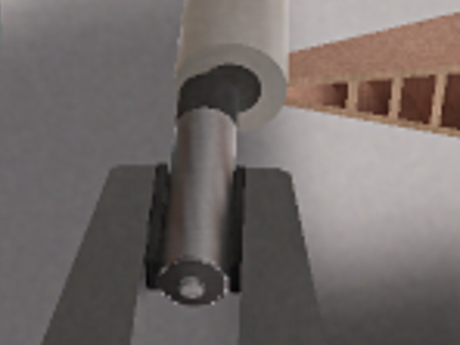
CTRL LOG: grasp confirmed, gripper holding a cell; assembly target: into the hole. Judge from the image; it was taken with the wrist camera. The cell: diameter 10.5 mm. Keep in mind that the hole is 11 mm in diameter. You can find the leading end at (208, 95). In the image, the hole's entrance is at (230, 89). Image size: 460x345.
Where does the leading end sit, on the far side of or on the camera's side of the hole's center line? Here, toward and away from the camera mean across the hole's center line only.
far side
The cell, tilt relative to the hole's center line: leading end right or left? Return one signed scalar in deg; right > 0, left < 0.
0
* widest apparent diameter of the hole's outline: 63 px
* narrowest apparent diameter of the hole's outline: 49 px
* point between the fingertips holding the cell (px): (201, 178)
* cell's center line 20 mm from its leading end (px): (202, 172)
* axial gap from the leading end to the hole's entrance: 0 mm
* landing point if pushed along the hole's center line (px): (208, 94)
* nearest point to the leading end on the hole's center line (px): (230, 90)
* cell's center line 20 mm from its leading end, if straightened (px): (202, 172)
